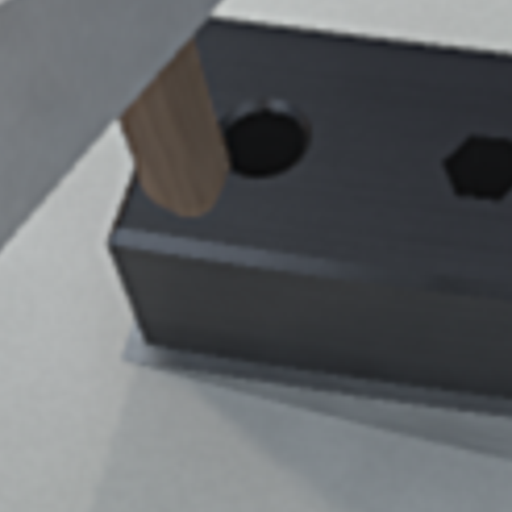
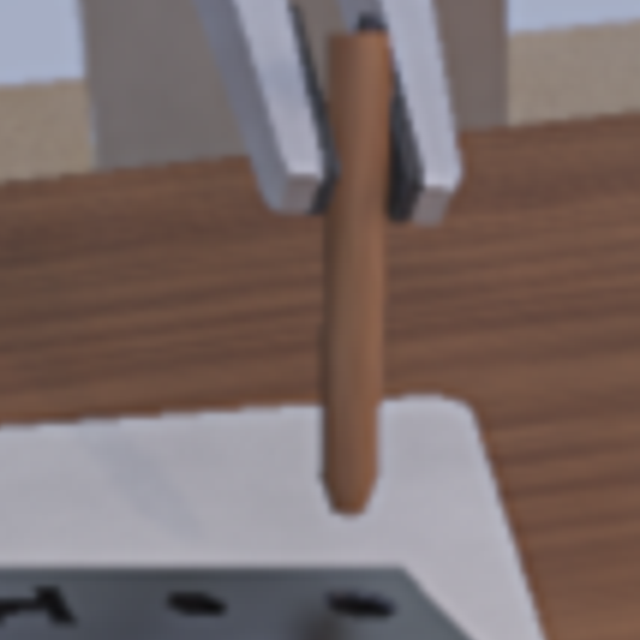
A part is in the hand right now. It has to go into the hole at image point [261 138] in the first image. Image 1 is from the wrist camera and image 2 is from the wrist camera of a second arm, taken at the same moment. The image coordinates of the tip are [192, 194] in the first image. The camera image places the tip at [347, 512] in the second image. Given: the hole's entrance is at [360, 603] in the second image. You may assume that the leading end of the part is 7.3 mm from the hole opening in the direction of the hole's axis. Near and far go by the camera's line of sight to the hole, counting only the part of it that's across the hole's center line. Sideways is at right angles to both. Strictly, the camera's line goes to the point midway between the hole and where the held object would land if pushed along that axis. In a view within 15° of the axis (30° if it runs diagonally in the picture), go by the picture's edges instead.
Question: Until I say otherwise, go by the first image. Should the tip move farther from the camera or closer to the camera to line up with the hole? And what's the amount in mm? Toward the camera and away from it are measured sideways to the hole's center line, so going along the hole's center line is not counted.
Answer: 10 mm farther
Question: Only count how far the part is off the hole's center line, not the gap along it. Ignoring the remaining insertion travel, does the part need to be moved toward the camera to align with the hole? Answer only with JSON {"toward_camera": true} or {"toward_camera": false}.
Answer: {"toward_camera": false}
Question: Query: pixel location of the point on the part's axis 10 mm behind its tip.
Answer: [172, 136]
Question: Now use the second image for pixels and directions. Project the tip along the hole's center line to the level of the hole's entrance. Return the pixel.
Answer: [339, 565]
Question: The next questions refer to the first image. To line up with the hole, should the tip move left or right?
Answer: right
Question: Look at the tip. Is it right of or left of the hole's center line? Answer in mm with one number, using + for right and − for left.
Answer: -7
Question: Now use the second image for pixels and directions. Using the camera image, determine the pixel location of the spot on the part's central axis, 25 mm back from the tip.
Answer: [352, 315]
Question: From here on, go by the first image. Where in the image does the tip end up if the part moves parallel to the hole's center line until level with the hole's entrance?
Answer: [207, 244]
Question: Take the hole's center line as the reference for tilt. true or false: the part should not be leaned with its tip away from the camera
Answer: true
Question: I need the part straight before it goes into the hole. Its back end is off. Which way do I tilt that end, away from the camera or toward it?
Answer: Away from the camera.
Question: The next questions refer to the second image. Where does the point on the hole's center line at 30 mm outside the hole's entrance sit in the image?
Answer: [398, 369]
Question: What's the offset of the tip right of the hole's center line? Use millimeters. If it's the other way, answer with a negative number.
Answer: -3
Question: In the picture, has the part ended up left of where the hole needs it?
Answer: Yes
